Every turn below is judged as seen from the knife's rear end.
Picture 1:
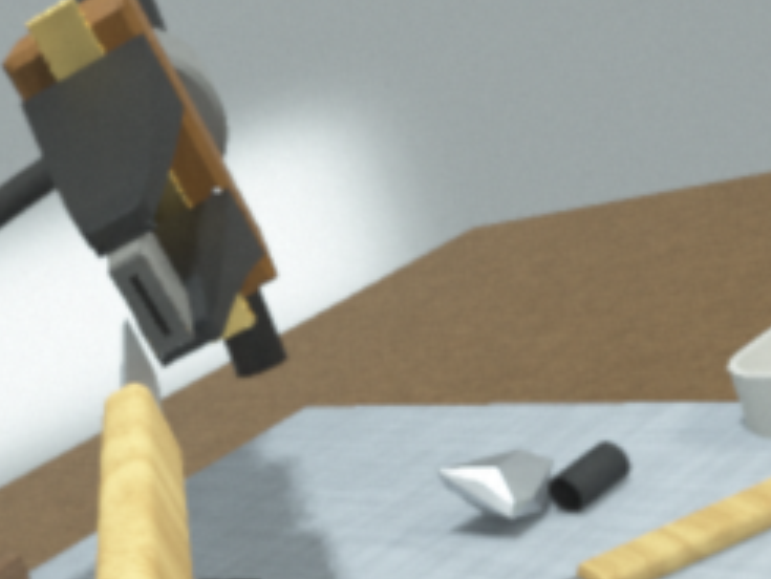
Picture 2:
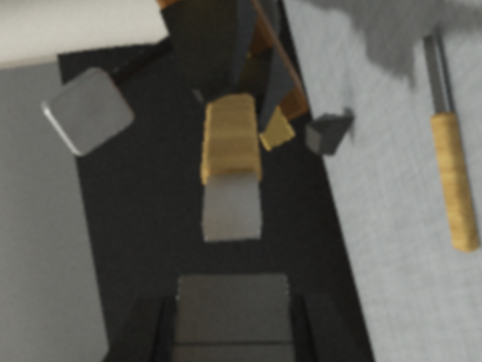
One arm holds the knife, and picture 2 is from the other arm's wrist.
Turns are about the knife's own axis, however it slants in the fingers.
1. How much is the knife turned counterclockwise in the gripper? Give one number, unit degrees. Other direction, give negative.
+25
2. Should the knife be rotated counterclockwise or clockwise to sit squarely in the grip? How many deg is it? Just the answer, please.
Clockwise, 25°
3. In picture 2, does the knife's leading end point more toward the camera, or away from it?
Toward
